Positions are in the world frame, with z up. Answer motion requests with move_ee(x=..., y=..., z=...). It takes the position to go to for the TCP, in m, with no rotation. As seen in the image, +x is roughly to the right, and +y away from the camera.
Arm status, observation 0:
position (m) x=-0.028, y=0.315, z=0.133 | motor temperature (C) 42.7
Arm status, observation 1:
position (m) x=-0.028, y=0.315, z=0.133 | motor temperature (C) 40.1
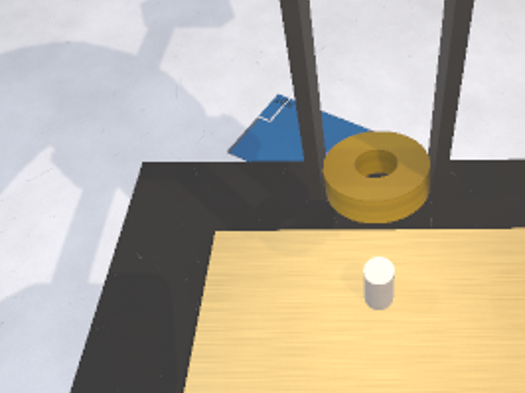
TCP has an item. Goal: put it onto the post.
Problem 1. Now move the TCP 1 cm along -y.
move_ee(x=-0.028, y=0.305, z=0.133)
